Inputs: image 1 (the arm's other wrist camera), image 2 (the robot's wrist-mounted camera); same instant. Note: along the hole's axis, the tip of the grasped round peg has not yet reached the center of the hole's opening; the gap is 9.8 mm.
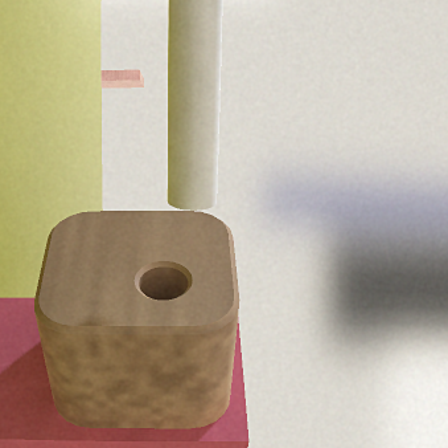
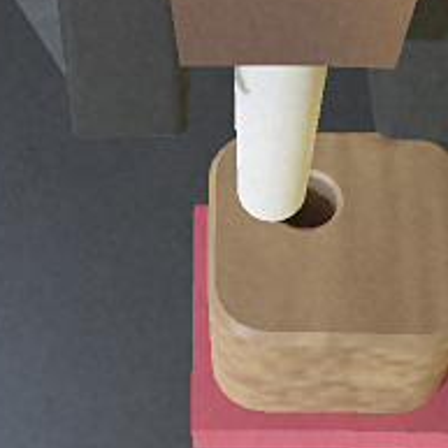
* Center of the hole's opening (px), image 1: [163, 280]
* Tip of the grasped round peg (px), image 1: [192, 201]
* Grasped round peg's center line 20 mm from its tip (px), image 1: [194, 51]
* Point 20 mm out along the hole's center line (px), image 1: [161, 155]
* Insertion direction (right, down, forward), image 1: [0.00, 0.69, 0.72]
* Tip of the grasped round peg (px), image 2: [271, 189]
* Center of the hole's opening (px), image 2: [305, 199]
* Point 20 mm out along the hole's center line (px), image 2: [316, 92]
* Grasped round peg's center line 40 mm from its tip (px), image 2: [283, 22]
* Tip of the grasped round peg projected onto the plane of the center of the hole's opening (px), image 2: [269, 236]
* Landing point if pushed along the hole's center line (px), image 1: [190, 257]
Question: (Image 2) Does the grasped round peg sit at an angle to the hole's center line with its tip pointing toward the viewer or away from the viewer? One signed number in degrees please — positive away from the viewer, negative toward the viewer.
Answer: 14
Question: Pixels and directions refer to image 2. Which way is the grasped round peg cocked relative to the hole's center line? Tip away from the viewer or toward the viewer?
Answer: Away
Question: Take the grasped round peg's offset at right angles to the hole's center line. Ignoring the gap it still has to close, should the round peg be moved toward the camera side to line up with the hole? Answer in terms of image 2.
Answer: No
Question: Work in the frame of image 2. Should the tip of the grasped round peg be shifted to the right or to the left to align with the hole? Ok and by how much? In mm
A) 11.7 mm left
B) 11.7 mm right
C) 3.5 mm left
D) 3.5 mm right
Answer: D
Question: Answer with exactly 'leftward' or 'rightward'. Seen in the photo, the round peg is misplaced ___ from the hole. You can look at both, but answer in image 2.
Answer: leftward
